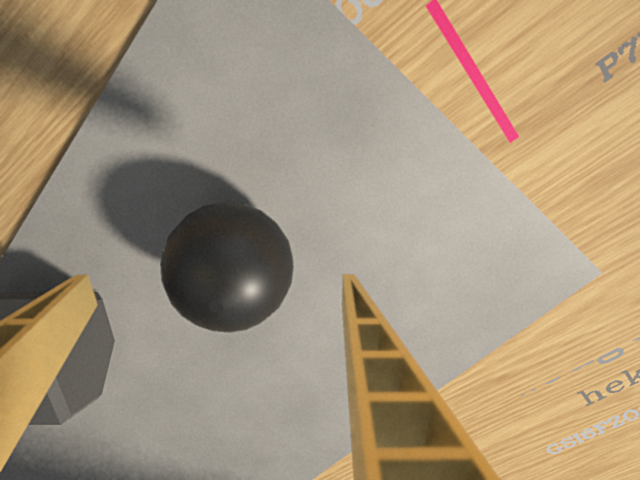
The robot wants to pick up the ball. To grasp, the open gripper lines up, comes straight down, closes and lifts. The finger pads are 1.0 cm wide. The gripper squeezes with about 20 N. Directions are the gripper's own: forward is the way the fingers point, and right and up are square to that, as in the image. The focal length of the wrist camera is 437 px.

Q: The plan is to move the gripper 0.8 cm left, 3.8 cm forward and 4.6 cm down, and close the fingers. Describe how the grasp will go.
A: It slips out as the fingers close.

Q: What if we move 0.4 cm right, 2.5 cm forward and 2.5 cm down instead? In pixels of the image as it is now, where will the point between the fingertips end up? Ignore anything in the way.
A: (251, 308)

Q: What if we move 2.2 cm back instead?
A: (197, 349)

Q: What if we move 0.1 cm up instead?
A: (217, 287)

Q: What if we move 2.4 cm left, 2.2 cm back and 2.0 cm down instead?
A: (109, 414)

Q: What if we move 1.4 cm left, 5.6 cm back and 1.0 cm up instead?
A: (16, 477)

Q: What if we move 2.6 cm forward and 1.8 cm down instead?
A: (239, 288)

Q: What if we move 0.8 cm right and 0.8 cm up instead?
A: (245, 263)
